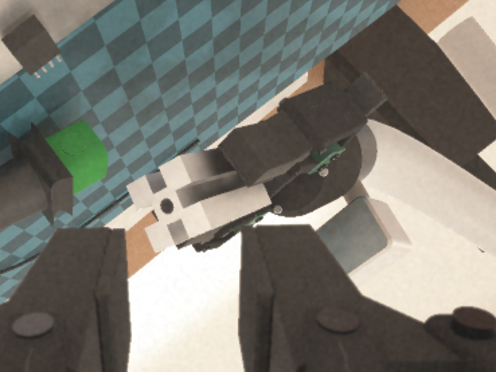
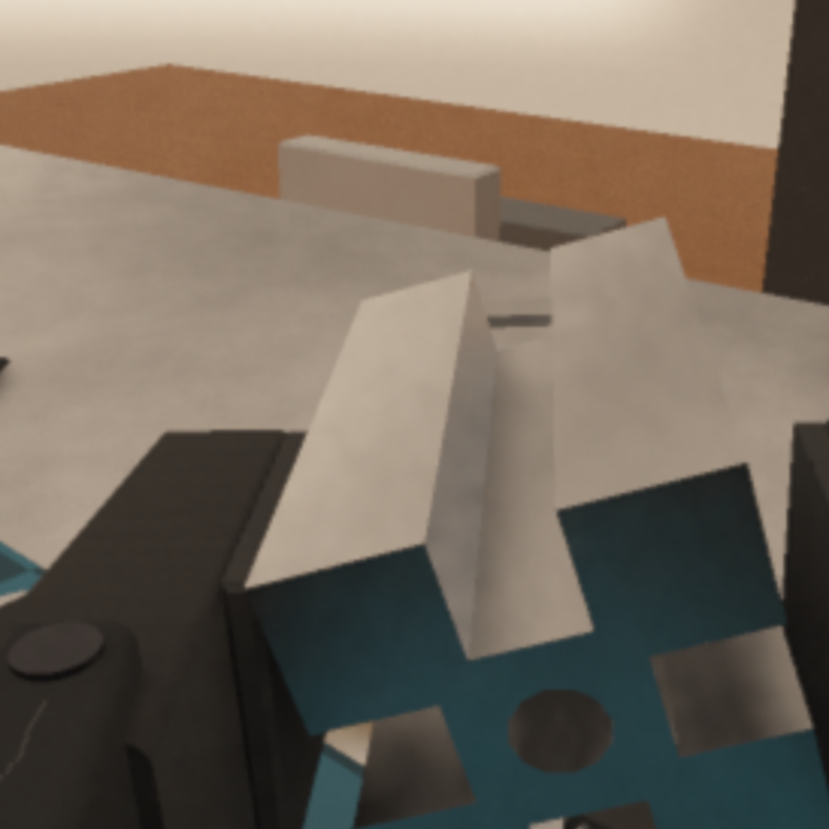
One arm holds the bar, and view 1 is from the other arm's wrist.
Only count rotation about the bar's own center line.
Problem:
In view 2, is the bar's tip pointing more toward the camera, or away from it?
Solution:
Away

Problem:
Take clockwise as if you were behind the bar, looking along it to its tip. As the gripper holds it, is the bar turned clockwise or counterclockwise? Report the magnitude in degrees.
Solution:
Counterclockwise, 14.7°
